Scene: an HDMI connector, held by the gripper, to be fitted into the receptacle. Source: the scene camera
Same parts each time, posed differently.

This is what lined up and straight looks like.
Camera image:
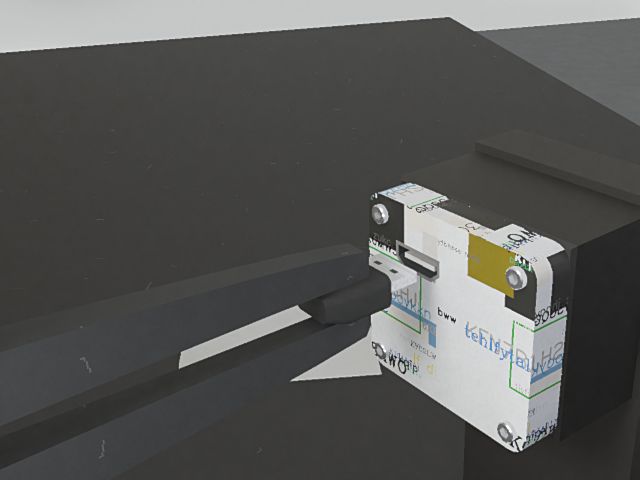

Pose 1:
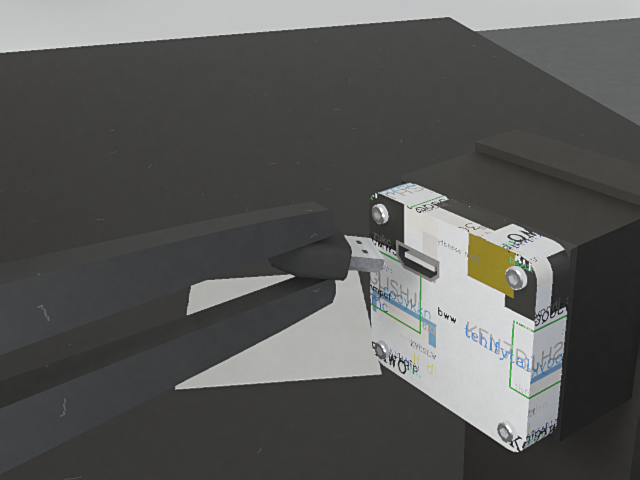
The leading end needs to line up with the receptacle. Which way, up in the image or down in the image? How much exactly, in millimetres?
down, 5.1 mm
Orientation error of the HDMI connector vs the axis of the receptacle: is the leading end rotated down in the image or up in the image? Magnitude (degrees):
down, 25°
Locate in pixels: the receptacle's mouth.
[417, 262]
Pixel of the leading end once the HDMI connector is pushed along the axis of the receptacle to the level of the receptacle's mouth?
[408, 244]

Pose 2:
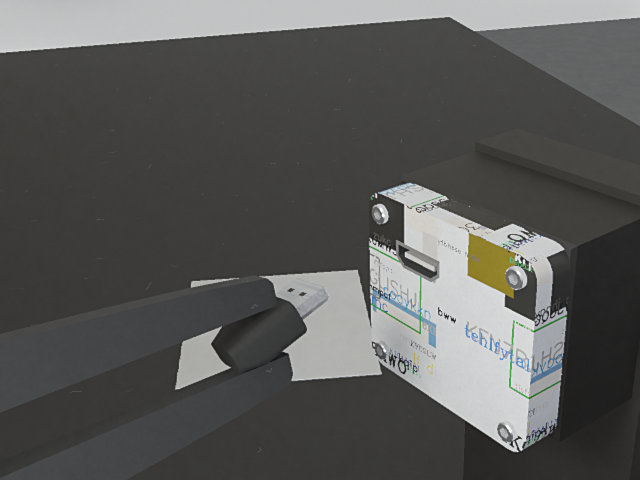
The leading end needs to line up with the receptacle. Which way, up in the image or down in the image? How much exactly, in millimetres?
down, 3.1 mm
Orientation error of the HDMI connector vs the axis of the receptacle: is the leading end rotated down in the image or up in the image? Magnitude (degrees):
up, 16°
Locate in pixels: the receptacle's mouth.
[417, 262]
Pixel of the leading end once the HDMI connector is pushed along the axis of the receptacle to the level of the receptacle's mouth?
[404, 254]

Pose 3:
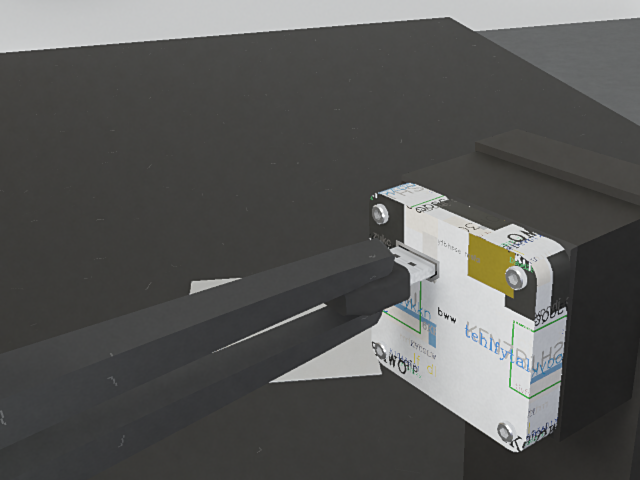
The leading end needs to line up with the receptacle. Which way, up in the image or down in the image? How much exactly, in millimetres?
0.0 mm
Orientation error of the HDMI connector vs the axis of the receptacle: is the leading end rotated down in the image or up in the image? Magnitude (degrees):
0°
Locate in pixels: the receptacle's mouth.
[417, 262]
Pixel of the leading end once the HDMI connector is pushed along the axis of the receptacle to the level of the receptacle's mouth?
[417, 262]

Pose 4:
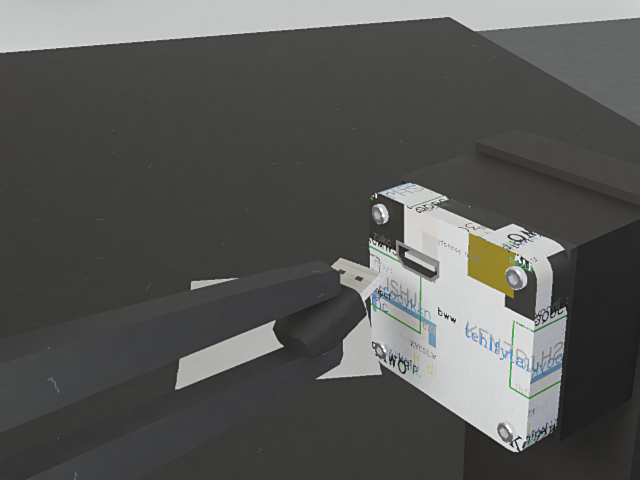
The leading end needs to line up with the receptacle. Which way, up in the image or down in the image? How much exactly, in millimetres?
down, 3.0 mm
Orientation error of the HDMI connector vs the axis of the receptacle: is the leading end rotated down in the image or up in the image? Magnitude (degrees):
up, 21°
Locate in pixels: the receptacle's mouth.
[417, 262]
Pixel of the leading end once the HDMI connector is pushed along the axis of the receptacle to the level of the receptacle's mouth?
[402, 256]
